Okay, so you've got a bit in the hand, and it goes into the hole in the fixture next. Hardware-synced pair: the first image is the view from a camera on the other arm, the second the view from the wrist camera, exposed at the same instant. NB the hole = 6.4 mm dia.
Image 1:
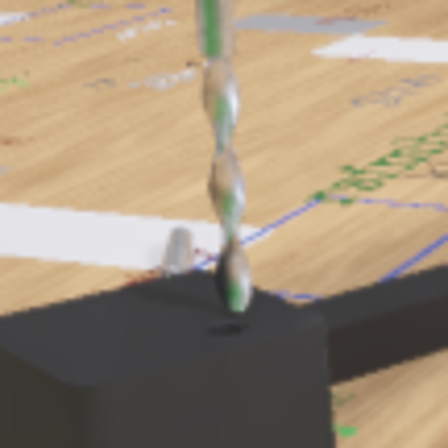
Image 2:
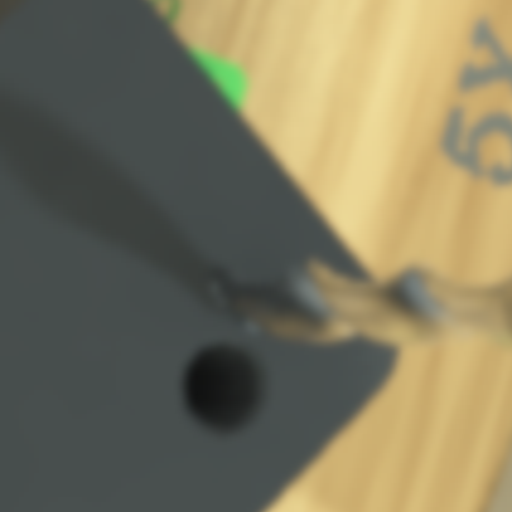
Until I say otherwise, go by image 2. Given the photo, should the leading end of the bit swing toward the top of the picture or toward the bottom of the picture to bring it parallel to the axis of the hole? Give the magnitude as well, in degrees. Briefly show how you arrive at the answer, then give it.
Leading end at [234, 298]
30 mm back along its center line: [447, 304]
If it were straight, that would be at [426, 302]
The difference has a component of 0.3 px toward the bottom of the picture
At about 15.17 px/mm, that's 0.3 / 15.17 = 0.0 mm
Its tail end leans asin(0.0 / 30) = 0° that way
Answer: 0°

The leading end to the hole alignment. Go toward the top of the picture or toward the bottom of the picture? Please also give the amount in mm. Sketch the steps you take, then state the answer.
Leading end at [234, 298], hole at [223, 385]
Gap along the axis ≈ 1.3 mm
Pushed straight in, it lands at [227, 298]
Its miss has a component of 87.2 px toward the top of the picture
Scale that way ≈ 13.41 px/mm
Offset = 87.2 / 13.41 = 6.5 mm
Answer: down, 6.5 mm

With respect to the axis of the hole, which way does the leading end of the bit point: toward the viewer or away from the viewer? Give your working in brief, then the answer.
If it were straight, the bit would be seen about 25° from end-on
It's seen about 28° from end-on
Its tail end leans 28 - 25 = 3° away from the viewer, so its leading end points toward the viewer
Answer: toward
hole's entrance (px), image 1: [225, 327]
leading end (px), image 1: [234, 306]
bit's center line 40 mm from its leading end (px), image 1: [218, 61]
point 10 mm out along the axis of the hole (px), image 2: [281, 389]
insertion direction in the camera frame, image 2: [-0.51, 0.01, 0.86]
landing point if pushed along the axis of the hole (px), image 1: [235, 314]

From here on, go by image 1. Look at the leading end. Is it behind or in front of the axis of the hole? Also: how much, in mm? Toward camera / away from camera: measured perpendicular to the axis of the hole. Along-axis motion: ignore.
behind, 6.2 mm

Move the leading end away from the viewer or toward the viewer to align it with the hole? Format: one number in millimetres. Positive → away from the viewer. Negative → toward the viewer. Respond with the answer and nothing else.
-6.2

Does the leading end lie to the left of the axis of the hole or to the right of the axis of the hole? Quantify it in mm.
right, 1.8 mm

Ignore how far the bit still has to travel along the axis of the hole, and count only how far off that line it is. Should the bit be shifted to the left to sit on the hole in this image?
Yes
